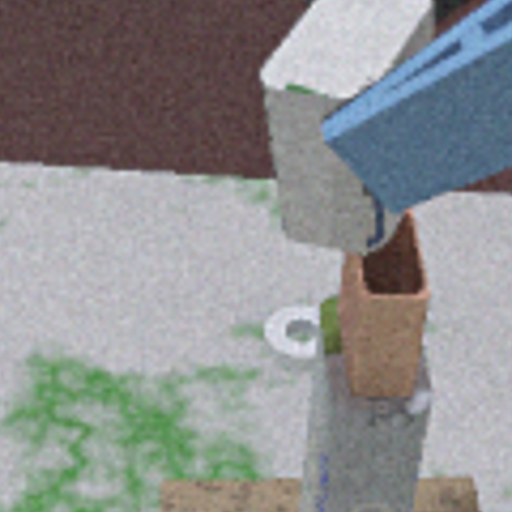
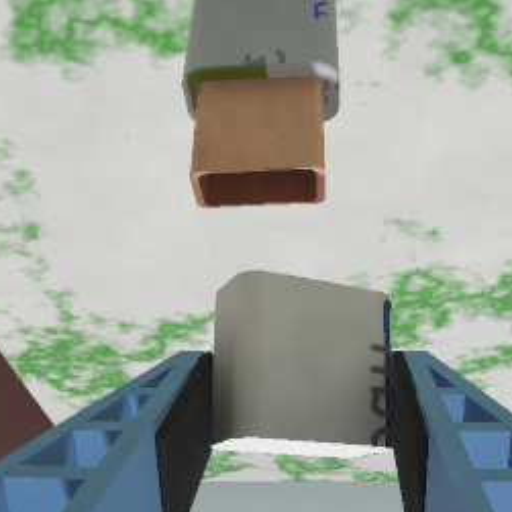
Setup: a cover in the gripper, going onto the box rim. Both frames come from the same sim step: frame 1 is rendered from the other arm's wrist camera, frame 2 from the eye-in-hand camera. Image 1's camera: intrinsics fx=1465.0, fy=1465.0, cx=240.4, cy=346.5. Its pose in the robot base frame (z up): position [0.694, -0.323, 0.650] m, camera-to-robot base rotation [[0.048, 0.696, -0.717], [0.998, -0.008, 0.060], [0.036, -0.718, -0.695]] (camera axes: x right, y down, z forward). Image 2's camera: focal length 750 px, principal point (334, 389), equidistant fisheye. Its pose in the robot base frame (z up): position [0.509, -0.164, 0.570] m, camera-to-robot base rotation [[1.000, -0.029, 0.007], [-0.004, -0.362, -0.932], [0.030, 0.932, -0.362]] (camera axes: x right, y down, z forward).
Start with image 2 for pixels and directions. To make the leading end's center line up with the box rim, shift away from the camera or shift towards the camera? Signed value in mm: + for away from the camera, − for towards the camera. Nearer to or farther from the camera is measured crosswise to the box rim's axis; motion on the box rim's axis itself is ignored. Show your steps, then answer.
Image 2: leading end at (304, 295), box rim at (258, 187)
Image 1: leading end at (362, 190), box rim at (388, 250)
Let g be the gap along the axis, d the offset away from image 2's camera, and s the offset to the right in image 2
s ≈ 8.8 mm
In image 2 it looks 20.0 mm out along the axis: 0.8 g + 0.6 d - 0.02 s = 20.0
In image 1 it looks -5.6 mm across the axis (right is positive): -0.99 d + 0.14 s = -5.6
Solving: g = 20.0 mm, d = 6.9 mm
Answer: -6.9
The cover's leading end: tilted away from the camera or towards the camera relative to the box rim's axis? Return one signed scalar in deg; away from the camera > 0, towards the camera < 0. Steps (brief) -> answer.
If it were straight, the cover would be seen about 62° from end-on
It's seen about 71° from end-on
Its rear end leans 71 - 62 = 9° away from the camera, so its leading end points towards the camera
Answer: -9
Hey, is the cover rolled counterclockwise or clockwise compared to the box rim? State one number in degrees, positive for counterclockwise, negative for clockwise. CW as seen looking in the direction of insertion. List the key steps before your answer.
Across its leading end, its midline runs from (225, 282) to (375, 307)
Matched to the box rim, that would run from (221, 295) to (387, 295)
So it's rolled about 28° clockwise
Answer: -28
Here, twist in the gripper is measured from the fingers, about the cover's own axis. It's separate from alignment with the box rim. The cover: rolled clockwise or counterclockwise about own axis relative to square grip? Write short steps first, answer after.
Across its leading end, its midline runs from (225, 282) to (375, 307)
Square in the fingers, that would run from (221, 295) to (387, 295)
So it's rolled about 28° clockwise
Answer: Clockwise
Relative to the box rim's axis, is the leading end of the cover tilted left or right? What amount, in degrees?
1° right
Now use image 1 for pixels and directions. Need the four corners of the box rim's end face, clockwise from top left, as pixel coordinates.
(347, 205), (412, 205), (431, 299), (362, 299)
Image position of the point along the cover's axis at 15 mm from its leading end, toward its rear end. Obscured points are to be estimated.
(355, 113)
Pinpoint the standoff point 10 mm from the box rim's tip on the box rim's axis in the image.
(394, 206)
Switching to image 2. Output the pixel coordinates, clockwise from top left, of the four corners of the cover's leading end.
(209, 296), (243, 266), (400, 294), (353, 319)
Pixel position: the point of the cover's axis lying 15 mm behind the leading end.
(303, 372)
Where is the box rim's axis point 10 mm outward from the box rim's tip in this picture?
(257, 230)
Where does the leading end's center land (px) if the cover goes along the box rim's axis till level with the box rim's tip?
(303, 208)
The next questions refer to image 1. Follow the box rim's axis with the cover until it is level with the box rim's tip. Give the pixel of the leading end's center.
(351, 282)
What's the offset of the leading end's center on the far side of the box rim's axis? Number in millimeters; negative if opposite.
-9.6
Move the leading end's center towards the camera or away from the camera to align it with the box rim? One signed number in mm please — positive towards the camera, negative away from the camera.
-9.6
